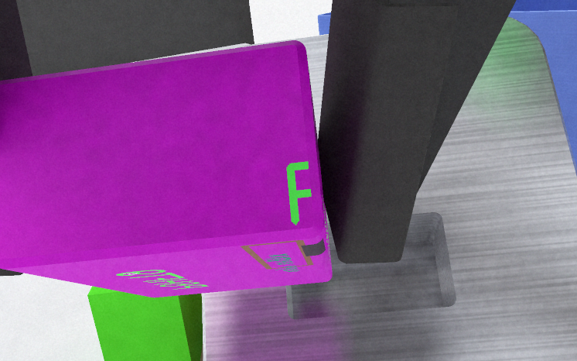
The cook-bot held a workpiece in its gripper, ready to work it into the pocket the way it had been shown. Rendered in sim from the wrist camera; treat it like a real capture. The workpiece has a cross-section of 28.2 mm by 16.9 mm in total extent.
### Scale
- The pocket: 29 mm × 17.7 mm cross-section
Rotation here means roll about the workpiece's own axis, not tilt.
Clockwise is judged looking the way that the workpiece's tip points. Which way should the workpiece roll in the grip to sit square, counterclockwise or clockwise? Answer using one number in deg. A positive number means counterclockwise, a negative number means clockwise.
-2

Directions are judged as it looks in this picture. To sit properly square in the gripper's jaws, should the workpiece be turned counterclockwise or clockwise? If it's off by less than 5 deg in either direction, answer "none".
none
